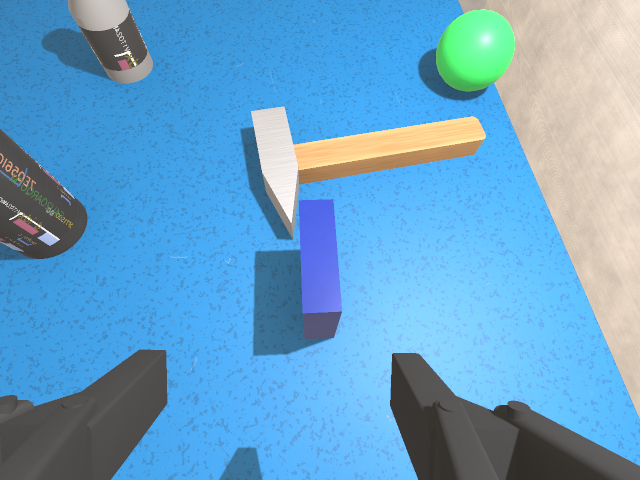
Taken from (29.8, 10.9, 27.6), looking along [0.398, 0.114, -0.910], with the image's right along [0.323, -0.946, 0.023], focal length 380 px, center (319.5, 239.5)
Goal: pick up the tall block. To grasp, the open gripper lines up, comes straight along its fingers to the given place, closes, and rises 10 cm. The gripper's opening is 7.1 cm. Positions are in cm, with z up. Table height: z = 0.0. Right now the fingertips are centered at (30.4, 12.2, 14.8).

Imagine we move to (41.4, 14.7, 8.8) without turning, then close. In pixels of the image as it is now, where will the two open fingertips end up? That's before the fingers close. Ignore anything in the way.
(255, 181) and (377, 184)

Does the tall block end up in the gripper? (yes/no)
no

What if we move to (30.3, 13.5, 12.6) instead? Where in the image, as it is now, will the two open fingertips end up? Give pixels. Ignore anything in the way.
(154, 373) and (346, 376)

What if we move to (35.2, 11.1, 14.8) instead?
(257, 256) and (451, 259)

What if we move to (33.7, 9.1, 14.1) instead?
(296, 316) and (494, 318)

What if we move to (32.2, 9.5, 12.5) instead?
(275, 359) and (461, 361)

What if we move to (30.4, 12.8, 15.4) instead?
(141, 368) and (375, 371)

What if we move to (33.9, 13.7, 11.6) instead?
(200, 289) and (363, 292)

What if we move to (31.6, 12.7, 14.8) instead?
(172, 336) and (386, 339)
